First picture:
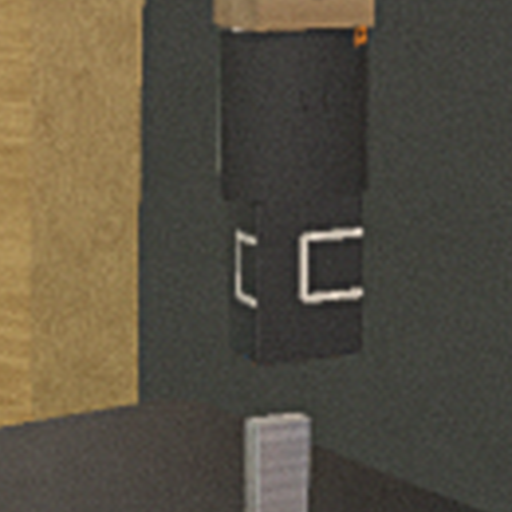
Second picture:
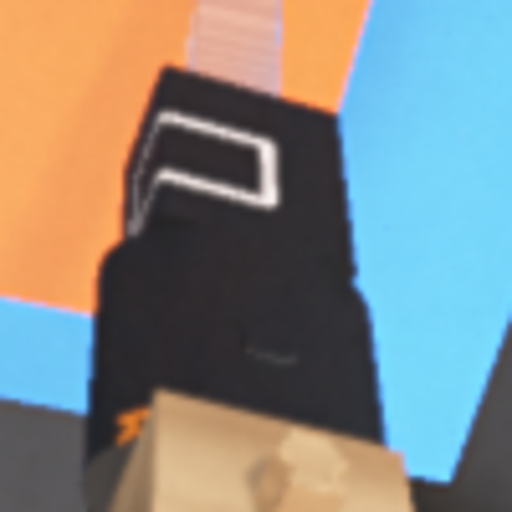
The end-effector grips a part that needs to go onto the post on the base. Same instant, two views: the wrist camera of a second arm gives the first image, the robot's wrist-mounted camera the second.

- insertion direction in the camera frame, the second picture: [0.00, -0.52, 0.85]
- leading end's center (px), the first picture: (295, 350)
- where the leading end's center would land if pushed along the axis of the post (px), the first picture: (293, 425)
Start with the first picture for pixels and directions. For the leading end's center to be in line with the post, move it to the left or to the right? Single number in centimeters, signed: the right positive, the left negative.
-0.2
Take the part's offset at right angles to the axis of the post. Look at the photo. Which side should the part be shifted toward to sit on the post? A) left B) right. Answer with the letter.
A
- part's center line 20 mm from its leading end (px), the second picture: (235, 298)
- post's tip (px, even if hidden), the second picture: (229, 115)
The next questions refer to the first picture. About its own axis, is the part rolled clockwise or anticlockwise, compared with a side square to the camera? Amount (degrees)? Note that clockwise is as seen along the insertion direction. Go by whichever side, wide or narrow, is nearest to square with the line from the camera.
22° anticlockwise
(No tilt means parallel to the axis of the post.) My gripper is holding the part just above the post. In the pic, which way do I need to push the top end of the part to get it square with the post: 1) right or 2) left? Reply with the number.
1
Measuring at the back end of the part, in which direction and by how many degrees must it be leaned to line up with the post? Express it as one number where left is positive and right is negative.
-2°
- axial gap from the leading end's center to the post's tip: 1.0 cm
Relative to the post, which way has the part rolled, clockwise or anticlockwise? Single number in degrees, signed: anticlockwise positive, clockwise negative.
-6
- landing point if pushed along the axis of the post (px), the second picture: (234, 78)
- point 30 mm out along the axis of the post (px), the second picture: (215, 339)
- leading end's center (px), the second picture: (231, 141)
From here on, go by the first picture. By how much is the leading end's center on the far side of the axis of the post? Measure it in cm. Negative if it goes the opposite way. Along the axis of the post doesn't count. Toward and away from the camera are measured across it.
-0.3
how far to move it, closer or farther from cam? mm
farther, 3 mm
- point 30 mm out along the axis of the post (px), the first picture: (285, 187)
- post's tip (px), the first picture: (278, 419)
